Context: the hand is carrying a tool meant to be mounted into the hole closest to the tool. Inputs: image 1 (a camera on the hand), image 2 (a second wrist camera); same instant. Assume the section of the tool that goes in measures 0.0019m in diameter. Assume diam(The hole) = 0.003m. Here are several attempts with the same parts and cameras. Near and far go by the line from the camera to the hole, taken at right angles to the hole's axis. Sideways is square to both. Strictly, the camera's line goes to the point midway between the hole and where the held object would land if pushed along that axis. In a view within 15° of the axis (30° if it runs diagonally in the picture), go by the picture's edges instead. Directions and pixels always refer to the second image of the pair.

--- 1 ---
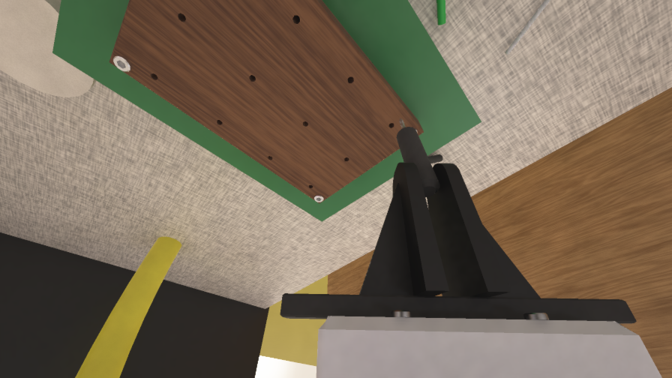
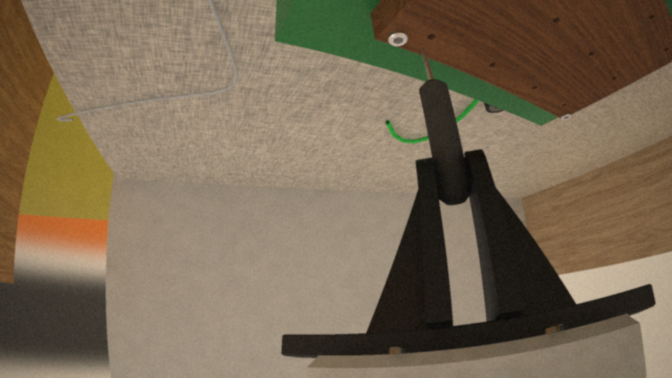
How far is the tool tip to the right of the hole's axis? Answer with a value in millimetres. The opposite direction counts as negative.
-4

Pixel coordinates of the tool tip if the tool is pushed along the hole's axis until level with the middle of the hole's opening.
[422, 47]

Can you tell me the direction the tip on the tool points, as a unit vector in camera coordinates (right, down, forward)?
[-0.07, -0.95, 0.29]

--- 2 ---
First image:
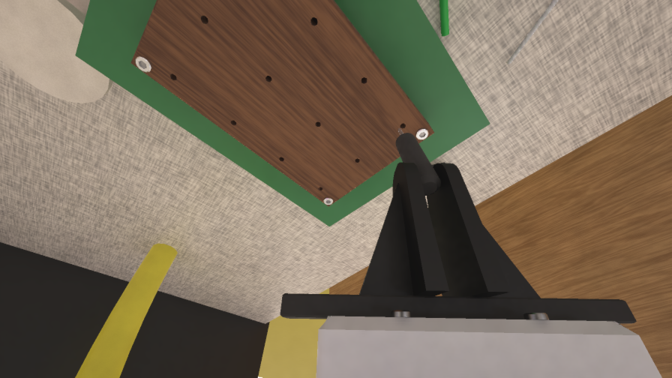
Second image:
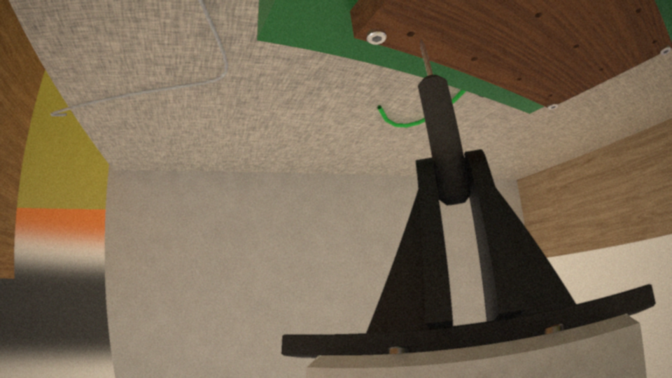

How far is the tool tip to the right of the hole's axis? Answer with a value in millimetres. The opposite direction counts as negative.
3

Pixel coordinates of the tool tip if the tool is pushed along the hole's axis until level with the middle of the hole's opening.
[419, 32]

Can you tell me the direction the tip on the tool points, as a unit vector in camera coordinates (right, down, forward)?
[-0.11, -0.98, 0.17]
